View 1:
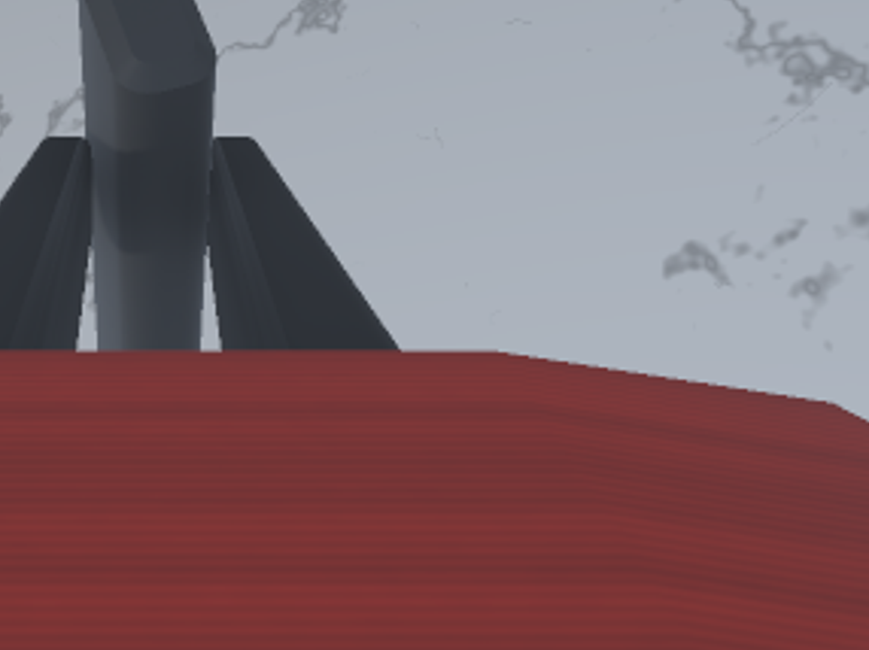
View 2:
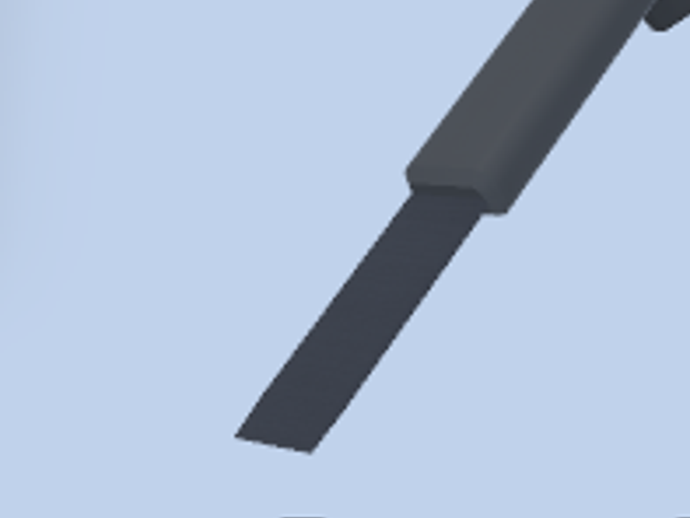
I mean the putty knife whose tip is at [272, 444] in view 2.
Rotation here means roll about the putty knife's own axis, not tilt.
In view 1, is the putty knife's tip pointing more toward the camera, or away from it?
Away
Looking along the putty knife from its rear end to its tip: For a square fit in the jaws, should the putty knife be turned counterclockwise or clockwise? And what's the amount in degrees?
17° clockwise
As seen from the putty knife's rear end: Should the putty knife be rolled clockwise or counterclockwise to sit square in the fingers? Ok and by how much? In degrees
17° clockwise
